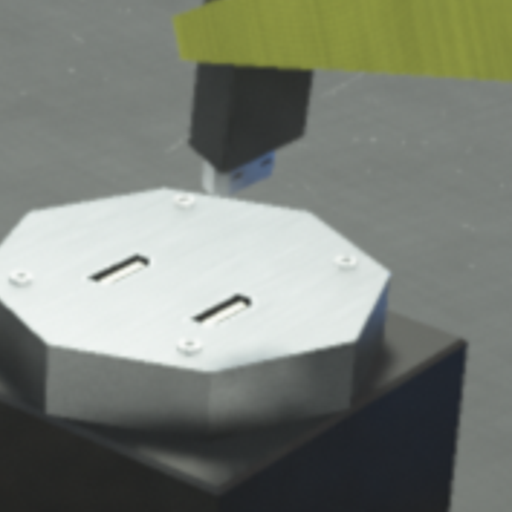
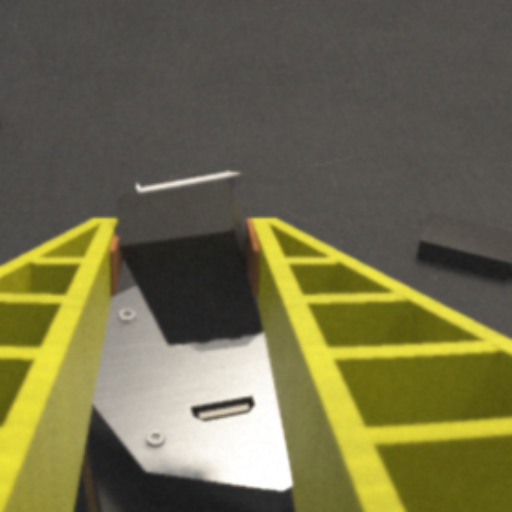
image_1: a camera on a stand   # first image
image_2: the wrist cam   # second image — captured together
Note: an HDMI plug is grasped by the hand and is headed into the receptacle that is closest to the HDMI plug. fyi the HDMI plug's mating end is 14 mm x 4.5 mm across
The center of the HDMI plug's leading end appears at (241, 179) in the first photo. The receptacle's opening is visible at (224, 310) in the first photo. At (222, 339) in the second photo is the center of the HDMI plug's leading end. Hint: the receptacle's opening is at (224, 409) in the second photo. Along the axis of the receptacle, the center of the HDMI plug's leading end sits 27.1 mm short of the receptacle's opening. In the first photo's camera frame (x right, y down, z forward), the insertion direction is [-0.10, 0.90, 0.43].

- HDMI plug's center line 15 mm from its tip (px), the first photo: (249, 115)
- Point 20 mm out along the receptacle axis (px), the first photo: (230, 208)
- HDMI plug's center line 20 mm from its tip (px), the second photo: (203, 291)
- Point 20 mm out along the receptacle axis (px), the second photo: (225, 350)
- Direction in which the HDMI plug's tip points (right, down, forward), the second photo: [0.20, 0.64, 0.74]
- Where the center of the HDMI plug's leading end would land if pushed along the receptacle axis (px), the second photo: (220, 421)
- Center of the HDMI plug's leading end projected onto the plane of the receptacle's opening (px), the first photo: (232, 318)
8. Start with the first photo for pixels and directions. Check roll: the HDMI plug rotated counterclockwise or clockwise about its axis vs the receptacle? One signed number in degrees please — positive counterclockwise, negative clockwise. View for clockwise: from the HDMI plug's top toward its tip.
-12
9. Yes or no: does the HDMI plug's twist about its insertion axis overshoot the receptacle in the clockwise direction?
Yes
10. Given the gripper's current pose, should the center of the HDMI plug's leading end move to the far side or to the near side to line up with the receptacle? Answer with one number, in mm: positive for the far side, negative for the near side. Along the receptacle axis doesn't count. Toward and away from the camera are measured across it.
3.0
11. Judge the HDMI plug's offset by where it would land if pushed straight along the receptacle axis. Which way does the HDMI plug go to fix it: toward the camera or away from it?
Away from the camera, 3.0 mm.
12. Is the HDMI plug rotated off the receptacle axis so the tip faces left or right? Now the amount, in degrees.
3° left
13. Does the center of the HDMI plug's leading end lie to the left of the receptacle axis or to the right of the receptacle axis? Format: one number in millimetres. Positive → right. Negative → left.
1.6
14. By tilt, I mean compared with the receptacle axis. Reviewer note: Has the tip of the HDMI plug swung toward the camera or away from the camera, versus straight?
The tip has swung 19° away from the camera.
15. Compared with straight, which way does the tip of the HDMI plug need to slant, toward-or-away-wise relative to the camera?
Toward the camera
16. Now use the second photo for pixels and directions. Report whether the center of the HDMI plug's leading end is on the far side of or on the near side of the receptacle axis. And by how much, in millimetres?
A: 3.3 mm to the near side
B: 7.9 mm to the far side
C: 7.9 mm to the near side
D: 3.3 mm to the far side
A
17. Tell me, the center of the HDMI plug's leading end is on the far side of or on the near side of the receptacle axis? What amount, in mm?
3.3 mm to the near side
